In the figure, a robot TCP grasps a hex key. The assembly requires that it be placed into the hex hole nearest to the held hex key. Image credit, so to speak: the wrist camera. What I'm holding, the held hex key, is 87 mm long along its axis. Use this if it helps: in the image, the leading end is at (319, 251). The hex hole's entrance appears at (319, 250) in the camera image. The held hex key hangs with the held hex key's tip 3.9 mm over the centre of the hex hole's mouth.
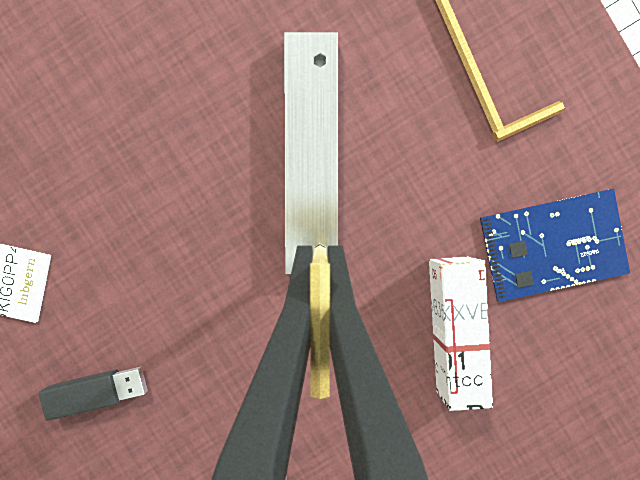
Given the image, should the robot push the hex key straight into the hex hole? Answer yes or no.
Yes. It's lined up and straight, so guide it straight in.
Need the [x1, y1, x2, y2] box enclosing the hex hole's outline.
[314, 244, 325, 256]
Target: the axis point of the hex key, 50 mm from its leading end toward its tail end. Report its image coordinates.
(319, 261)
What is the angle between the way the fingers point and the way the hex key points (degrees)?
28.6°
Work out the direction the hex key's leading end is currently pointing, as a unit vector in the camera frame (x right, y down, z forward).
[0.00, -0.04, 1.00]
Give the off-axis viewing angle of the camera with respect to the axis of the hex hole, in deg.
3.8°
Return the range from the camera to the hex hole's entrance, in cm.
19.8 cm
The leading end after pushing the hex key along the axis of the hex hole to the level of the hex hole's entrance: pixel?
(320, 250)
